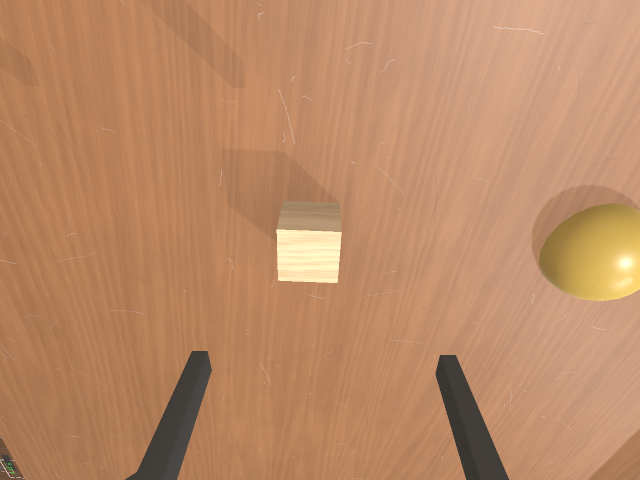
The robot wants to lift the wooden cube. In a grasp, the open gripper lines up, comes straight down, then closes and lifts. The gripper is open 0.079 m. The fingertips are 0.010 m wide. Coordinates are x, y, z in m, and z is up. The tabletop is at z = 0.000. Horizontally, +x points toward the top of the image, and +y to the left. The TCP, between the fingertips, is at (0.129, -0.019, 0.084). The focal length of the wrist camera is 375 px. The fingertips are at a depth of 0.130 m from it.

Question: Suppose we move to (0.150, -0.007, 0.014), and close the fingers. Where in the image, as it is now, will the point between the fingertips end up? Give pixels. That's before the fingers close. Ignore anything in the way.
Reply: (301, 213)

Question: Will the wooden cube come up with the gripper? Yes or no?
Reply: Yes
